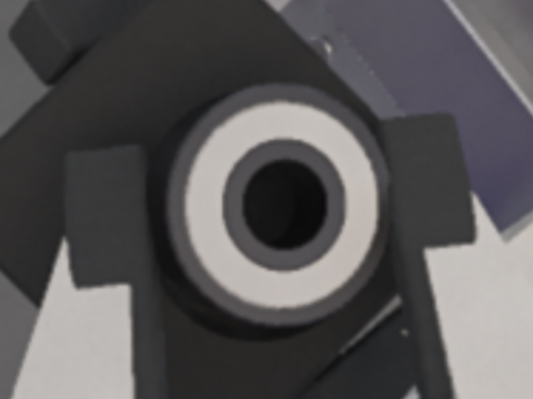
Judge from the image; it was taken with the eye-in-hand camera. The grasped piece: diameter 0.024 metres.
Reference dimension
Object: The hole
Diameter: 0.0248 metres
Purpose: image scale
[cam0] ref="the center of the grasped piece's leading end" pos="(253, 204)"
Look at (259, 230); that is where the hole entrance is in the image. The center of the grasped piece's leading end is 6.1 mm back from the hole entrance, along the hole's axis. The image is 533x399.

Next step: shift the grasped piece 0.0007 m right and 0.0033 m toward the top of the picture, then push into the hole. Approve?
Not yet. That move goes the wrong way. Tilt the grasped piece's tail end 19° left and 2° toward the bottom of the picture, pivoting on its leading end. Shift the grasped piece 0.0007 m right and 0.0033 m toward the bottom of the picture. Then guide it straight in.
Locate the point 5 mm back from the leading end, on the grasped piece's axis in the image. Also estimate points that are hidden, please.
(270, 204)
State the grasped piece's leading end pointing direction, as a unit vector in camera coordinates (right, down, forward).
[-0.39, 0.03, 0.92]
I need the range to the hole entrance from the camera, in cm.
12.9 cm
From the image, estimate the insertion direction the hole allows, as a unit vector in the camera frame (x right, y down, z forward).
[-0.08, -0.01, 1.00]
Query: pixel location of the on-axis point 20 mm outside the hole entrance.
(263, 245)
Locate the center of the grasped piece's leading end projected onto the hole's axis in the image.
(260, 234)
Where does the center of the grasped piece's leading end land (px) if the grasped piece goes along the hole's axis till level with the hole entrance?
(253, 201)
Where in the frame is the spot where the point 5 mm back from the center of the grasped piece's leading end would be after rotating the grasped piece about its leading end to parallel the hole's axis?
(254, 206)
